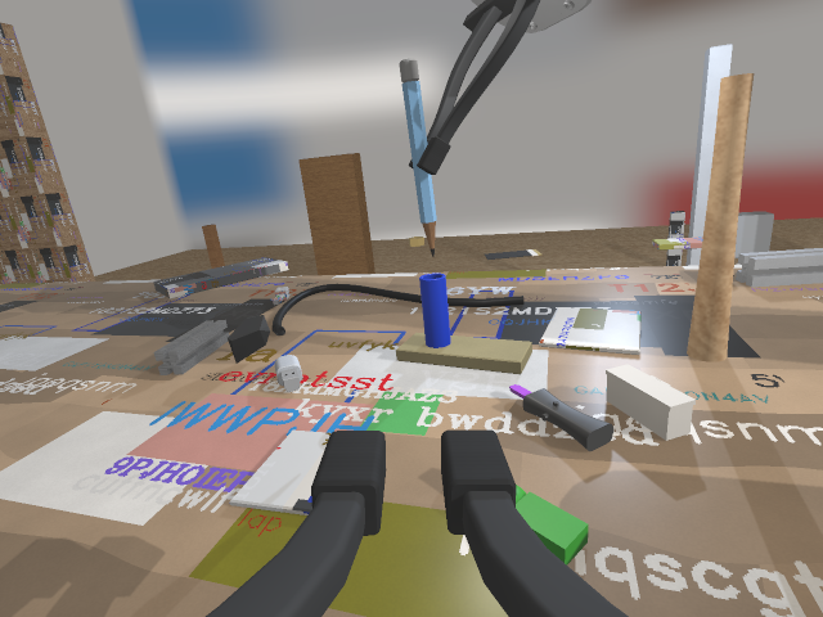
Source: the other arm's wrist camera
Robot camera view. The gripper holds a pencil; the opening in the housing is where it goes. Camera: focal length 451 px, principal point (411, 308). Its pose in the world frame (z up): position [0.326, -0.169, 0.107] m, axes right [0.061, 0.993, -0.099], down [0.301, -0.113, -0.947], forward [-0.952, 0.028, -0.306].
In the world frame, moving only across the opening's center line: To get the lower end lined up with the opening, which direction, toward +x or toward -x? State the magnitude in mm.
Can't tell exactly from this view: somewhere between 3.0 mm -x and 9.0 mm +x. I'd look again from closer, or from another side.
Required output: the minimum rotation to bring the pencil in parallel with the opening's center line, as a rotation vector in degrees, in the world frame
[-3, -2, 0]
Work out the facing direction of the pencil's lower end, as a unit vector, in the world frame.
[-0.03, 0.05, -1.00]
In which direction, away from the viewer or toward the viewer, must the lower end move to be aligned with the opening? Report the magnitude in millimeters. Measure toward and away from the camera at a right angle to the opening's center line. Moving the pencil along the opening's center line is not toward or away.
Can't tell exactly from this view: somewhere between 6.0 mm toward and 7.0 mm away. A closer look or another angle would help.
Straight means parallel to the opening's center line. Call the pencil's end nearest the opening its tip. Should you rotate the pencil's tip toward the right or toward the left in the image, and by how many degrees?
Toward the left, 2°
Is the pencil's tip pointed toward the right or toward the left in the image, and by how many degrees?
Toward the right, 2°
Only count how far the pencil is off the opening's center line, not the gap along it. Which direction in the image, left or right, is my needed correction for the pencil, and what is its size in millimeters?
Left, 1.5 mm
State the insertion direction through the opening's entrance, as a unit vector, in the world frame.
[0.00, 0.00, -1.00]
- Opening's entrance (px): (432, 276)
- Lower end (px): (433, 256)
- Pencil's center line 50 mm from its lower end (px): (420, 160)
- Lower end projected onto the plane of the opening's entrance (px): (435, 275)
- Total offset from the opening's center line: 1.9 mm
